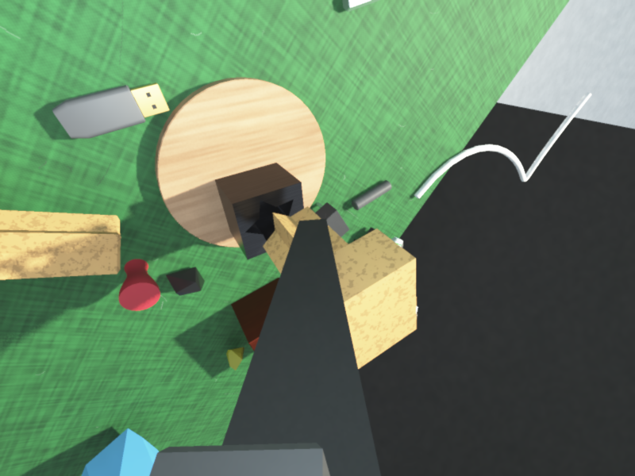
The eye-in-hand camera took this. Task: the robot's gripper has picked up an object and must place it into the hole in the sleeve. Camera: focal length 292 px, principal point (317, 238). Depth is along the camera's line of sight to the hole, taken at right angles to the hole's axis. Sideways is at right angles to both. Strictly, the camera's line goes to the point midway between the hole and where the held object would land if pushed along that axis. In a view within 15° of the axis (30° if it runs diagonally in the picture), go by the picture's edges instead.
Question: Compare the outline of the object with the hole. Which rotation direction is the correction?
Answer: Clockwise
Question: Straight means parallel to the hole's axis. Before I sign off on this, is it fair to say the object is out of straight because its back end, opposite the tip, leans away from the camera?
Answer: No
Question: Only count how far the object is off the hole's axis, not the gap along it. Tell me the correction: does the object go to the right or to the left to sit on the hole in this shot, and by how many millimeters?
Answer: To the left, 3 millimeters
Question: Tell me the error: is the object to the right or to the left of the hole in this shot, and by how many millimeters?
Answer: To the right, 3 millimeters
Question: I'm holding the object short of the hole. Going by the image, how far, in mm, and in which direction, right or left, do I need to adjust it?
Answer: 3 mm, left
